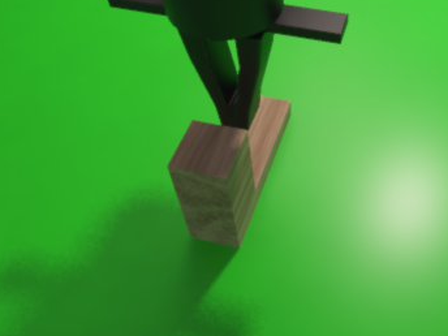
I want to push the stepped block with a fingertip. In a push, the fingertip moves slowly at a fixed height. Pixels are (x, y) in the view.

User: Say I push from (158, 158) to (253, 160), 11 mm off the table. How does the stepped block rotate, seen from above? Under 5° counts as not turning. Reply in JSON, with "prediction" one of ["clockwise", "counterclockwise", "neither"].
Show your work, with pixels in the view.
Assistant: In the view, it goes mostly right.
The center of mass is at (230, 171). Projected to the push's height, it's at (232, 186).
The push's line passes above the center of mass.
Pushing right, above the center of mass, turns it clockwise.
Answer: {"prediction": "clockwise"}
